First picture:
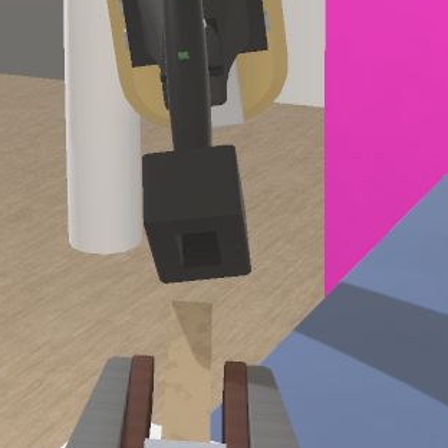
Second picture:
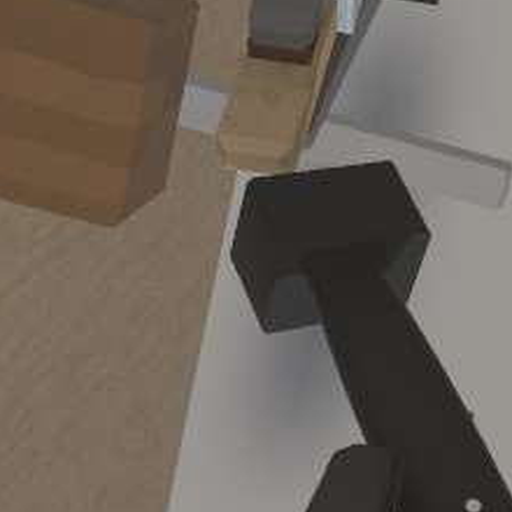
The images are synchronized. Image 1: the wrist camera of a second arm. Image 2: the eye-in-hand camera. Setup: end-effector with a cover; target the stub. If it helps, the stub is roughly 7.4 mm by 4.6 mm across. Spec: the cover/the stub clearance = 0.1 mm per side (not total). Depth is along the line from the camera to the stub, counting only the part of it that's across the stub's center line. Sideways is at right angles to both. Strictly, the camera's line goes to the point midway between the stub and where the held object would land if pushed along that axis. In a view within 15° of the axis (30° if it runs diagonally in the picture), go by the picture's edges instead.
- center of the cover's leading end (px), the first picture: x=199, y=250
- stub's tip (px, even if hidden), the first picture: x=191, y=325
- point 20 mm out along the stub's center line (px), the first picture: x=195, y=243
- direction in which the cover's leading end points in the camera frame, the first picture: [0.03, 0.71, -0.71]
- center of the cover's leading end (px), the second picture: x=311, y=207
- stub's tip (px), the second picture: x=252, y=163
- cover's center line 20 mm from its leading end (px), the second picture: x=389, y=368
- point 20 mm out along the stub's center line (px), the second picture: x=203, y=313
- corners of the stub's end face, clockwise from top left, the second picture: x=225, y=151, x=279, y=158, x=279, y=175, x=226, y=168
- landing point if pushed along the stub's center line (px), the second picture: x=322, y=168
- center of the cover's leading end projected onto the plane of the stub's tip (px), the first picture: x=198, y=273
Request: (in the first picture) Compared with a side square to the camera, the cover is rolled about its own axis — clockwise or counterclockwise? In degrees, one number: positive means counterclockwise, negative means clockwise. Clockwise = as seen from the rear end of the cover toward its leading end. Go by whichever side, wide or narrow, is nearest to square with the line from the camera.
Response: -5
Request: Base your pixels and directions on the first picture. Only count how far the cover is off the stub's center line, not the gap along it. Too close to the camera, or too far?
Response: Too close.
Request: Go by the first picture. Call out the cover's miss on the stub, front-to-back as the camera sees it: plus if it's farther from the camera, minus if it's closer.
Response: -6.7 mm
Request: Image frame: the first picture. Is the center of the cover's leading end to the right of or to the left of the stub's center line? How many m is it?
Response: 0.0006 m right
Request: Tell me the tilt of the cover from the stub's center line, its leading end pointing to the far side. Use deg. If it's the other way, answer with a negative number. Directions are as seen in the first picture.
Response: 30
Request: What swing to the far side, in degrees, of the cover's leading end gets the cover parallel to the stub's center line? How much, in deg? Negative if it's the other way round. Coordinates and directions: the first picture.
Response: -30
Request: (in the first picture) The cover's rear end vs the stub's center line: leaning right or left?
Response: left
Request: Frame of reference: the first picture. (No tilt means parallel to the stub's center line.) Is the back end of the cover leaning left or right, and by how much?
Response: Left, 5°
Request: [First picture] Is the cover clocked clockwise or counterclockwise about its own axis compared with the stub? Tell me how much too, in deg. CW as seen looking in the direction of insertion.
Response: 10 degrees clockwise
